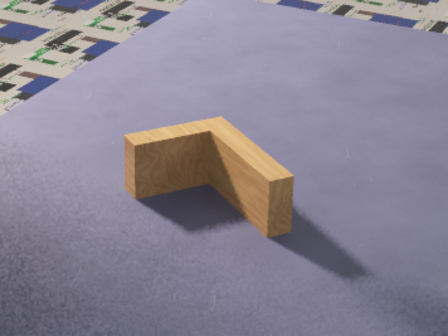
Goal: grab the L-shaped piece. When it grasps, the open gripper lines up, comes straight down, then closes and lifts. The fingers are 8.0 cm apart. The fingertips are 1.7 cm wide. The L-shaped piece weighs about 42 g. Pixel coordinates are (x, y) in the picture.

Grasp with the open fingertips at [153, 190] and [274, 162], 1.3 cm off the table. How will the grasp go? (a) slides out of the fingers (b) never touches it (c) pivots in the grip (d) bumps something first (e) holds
e
